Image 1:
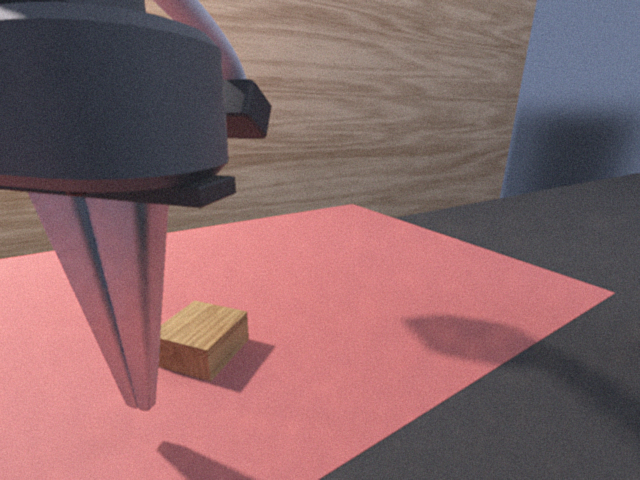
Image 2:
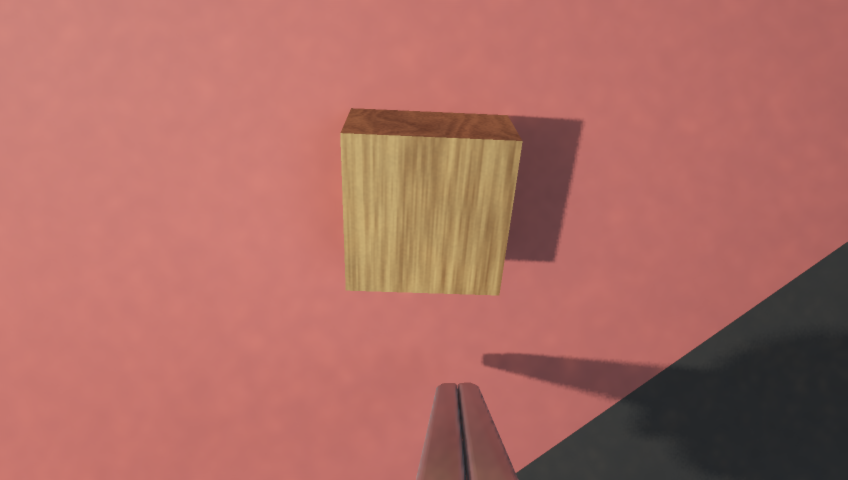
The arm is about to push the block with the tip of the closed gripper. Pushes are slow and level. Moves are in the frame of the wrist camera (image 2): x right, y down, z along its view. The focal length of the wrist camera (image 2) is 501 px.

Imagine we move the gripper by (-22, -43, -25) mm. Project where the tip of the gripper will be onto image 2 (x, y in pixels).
(373, 236)

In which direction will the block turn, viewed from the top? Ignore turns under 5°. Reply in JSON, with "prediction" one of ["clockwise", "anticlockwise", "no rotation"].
{"prediction": "clockwise"}

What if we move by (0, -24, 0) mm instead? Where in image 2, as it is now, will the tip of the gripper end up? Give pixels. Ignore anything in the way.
(457, 305)
